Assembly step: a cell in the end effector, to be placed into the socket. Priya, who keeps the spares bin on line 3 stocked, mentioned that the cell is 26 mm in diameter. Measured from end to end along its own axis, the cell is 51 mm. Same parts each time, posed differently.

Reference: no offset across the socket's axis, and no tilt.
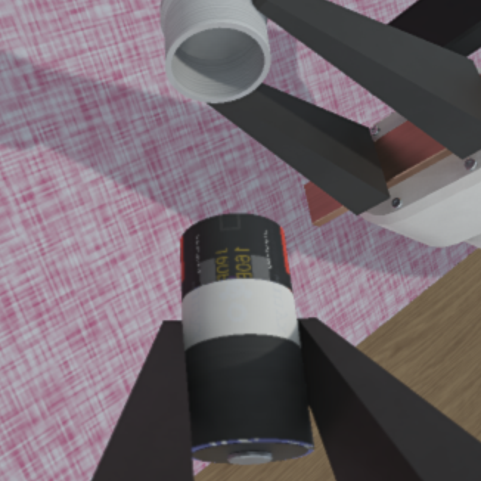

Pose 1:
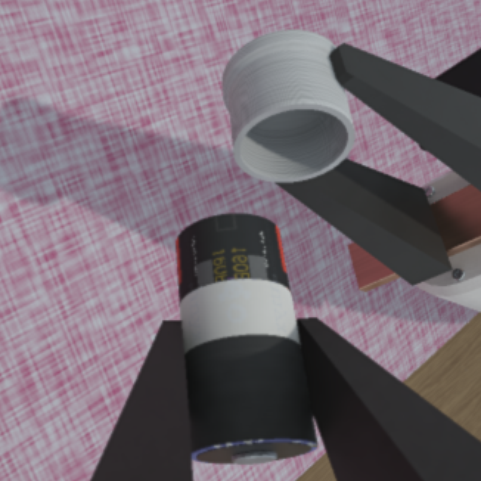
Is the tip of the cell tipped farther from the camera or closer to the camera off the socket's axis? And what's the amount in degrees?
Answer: closer, 1.8 deg

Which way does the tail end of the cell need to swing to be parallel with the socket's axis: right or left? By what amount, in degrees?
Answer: left, 1.9 deg

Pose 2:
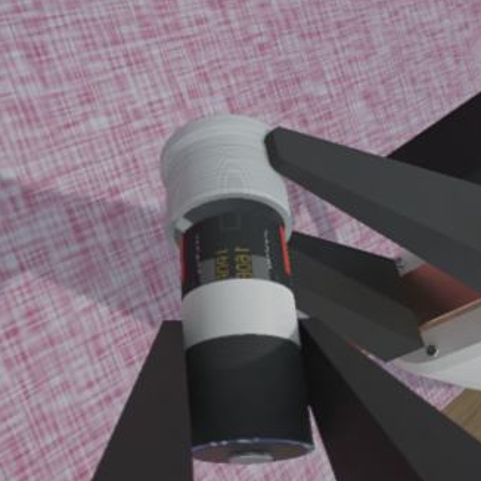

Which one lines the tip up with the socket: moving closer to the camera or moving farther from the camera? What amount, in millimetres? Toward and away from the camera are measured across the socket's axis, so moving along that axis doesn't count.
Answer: farther, 2.6 mm

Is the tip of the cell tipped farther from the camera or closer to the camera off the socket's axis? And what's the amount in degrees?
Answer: closer, 5.8 deg

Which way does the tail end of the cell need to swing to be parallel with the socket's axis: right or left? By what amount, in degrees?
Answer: right, 0.9 deg

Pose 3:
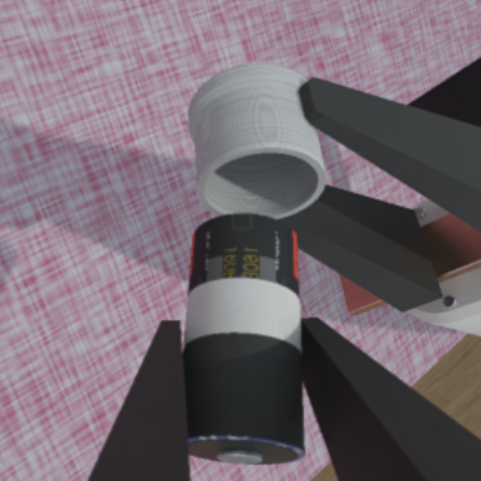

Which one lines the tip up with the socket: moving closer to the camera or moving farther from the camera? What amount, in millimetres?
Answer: closer, 4.6 mm

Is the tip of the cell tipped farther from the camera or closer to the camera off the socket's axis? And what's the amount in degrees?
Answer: farther, 1.6 deg

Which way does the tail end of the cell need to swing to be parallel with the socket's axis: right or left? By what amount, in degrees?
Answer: right, 5.7 deg

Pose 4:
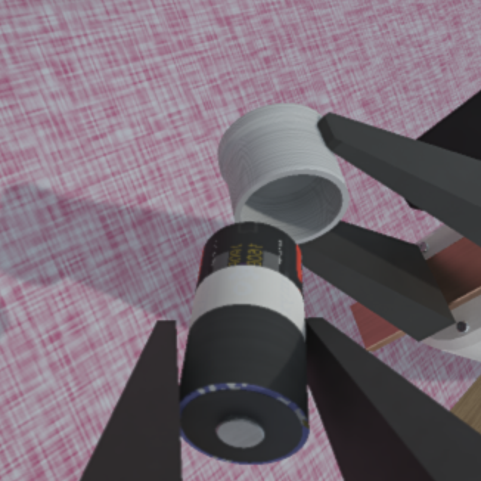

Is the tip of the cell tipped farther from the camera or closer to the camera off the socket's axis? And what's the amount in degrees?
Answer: farther, 16.0 deg

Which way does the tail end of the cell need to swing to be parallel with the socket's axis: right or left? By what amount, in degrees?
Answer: right, 8.9 deg

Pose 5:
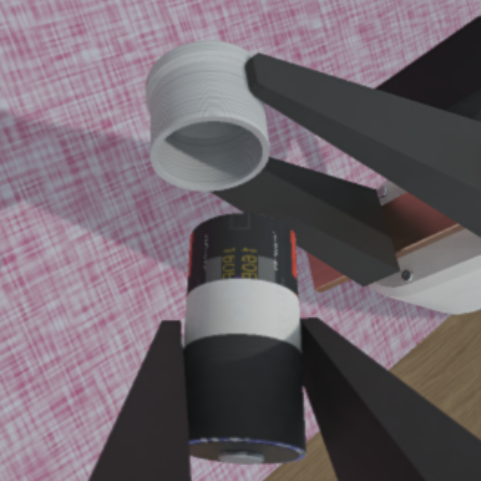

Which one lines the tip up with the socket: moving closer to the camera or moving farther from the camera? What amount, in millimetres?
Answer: closer, 2.0 mm

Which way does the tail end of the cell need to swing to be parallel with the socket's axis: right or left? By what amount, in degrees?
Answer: right, 4.8 deg

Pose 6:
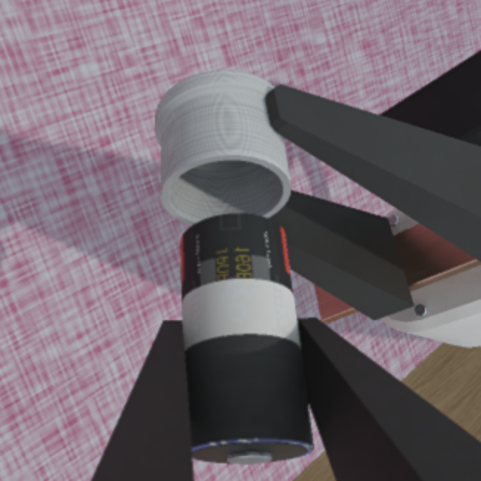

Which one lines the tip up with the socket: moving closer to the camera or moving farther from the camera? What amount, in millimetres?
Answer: closer, 5.7 mm

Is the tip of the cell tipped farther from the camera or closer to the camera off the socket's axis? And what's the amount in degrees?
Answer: closer, 0.2 deg

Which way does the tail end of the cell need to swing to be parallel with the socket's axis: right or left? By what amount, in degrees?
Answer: right, 0.2 deg

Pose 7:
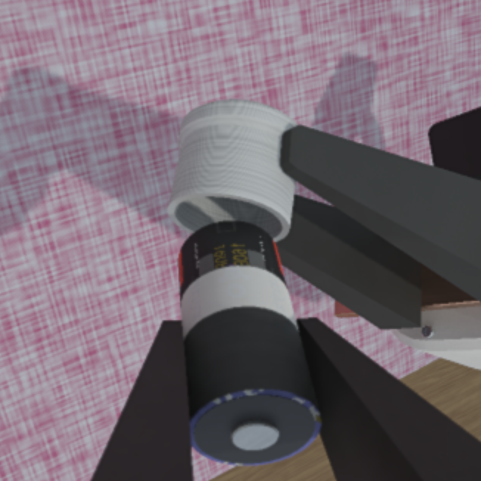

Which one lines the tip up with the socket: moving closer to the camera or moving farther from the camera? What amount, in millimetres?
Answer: closer, 3.0 mm

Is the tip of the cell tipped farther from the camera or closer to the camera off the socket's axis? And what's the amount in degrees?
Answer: farther, 29.6 deg

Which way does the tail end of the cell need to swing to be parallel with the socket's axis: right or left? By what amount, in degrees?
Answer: left, 12.1 deg
